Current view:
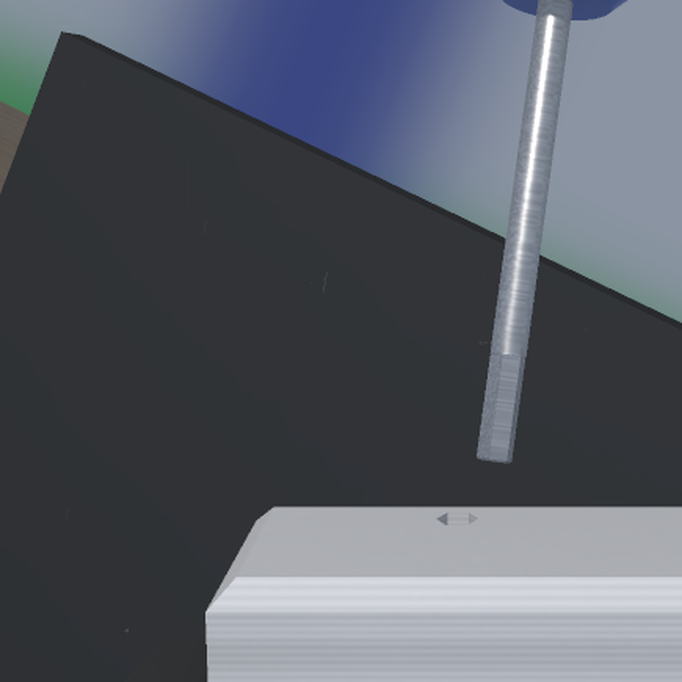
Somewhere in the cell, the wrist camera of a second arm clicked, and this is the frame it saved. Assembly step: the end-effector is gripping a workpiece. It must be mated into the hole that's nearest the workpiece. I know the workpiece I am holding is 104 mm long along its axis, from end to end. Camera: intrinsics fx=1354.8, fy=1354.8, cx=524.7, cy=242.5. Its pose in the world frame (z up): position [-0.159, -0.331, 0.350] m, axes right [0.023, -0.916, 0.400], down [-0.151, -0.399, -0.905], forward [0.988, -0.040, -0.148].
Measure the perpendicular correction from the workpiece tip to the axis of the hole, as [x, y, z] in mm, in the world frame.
[-6.7, 2.7, -1.2]

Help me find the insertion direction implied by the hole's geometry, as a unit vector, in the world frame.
[0.00, -0.40, -0.92]
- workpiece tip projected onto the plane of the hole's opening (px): [494, 494]
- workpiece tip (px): [493, 461]

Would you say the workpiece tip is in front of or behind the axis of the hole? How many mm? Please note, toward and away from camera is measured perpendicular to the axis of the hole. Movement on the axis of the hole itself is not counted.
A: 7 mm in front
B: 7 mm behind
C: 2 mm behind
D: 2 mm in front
B

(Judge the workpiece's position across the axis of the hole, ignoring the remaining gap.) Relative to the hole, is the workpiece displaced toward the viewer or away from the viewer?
Away from the viewer
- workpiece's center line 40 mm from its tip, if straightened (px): [492, 30]
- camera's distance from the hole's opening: 12.4 cm

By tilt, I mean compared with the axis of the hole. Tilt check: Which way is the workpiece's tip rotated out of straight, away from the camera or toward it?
The tip is rotated 16.5° toward the camera.
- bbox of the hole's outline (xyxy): [437, 512, 477, 525]
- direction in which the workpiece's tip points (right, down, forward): [-0.13, 0.98, -0.14]
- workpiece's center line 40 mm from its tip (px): [549, 51]

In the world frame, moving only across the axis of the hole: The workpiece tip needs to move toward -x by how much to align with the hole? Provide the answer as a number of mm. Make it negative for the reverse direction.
7
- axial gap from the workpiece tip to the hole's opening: 3 mm

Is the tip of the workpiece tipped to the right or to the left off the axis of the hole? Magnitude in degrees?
left, 8.2 deg

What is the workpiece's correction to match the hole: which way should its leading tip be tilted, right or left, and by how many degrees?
Right, 8.2 degrees
